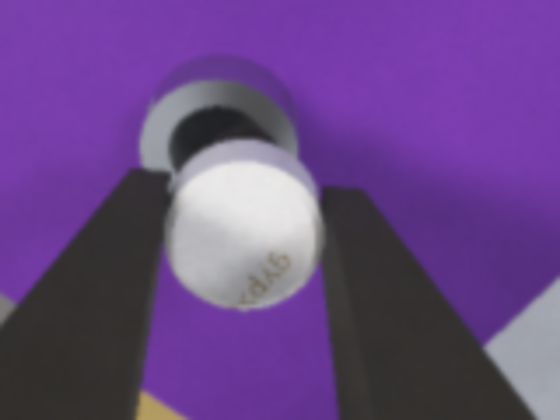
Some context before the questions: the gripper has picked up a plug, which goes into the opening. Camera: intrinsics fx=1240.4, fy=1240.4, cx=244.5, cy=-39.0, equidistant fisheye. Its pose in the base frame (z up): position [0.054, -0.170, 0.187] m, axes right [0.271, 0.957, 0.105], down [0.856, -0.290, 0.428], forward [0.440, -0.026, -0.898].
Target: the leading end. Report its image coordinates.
[244, 162]

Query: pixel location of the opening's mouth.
[218, 151]

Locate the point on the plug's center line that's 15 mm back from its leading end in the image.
[243, 204]

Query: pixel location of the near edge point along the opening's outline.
[223, 106]

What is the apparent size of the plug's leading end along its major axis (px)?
76

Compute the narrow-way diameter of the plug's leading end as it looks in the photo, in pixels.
71

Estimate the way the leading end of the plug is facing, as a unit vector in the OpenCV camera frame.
[0.00, -0.17, 0.98]

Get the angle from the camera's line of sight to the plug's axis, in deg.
19.3

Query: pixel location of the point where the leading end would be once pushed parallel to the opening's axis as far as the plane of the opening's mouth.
[244, 153]

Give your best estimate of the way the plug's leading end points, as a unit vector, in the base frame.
[0.28, 0.03, -0.96]

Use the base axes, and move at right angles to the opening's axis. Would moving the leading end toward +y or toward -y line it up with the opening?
-y

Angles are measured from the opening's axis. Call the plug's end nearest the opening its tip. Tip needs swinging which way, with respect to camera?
Toward the camera.

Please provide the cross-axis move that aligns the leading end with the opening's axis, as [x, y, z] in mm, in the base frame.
[-1.1, -3.2, -0.5]

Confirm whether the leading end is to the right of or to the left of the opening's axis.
Right

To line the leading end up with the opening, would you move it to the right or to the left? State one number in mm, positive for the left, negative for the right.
3.4

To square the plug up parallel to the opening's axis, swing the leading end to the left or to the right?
Right

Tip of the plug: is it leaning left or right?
Left.
